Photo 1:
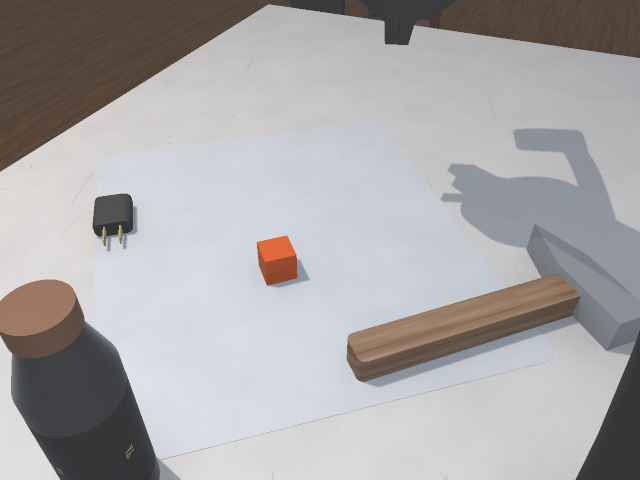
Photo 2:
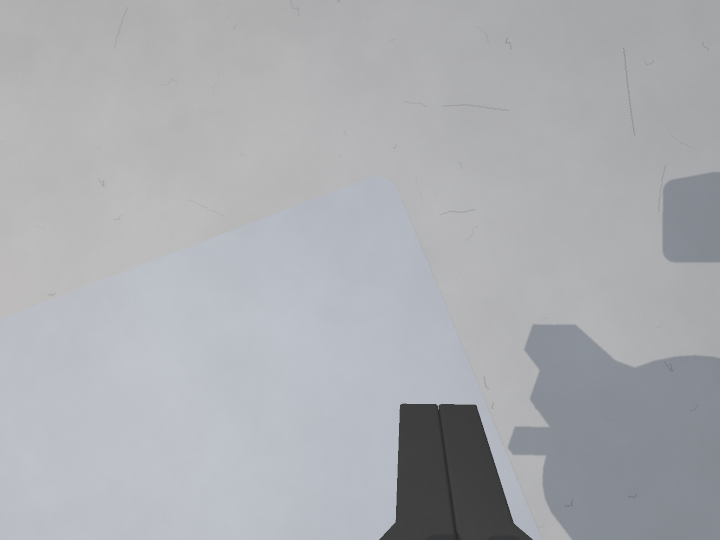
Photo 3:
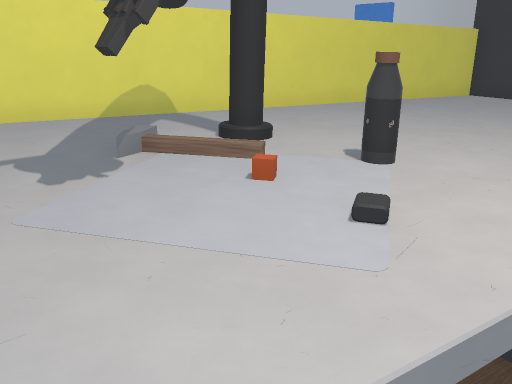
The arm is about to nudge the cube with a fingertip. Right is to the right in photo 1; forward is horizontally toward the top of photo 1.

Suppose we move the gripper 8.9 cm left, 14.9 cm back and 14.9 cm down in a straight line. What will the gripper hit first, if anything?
The cube
